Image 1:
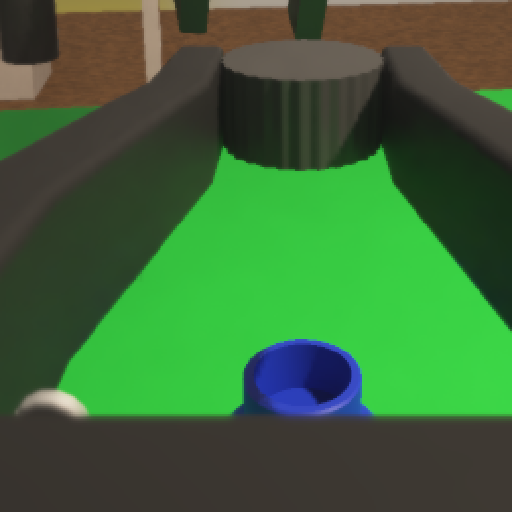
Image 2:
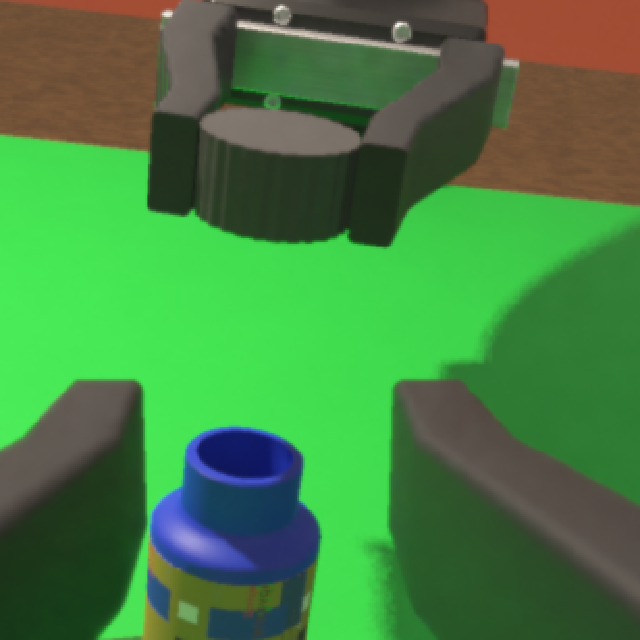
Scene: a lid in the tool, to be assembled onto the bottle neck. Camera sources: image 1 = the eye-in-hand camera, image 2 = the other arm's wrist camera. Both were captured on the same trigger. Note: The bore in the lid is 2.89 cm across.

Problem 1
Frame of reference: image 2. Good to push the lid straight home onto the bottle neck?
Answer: Yes. It's lined up and straight, so guide it straight on.
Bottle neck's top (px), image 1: [302, 372]
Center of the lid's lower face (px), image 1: [302, 140]
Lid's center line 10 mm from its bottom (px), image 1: [302, 96]
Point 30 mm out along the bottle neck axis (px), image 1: [302, 258]
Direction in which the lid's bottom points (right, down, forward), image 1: [0.00, 0.96, 0.30]
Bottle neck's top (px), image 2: [244, 453]
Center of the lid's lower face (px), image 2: [271, 215]
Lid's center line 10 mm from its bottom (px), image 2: [276, 169]
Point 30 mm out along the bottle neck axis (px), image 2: [258, 336]
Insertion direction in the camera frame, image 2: [-0.11, 0.87, 0.49]
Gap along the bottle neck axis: 58.1 mm
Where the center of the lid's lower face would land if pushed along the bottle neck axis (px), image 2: [244, 453]
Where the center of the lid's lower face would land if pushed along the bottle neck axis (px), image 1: [302, 372]
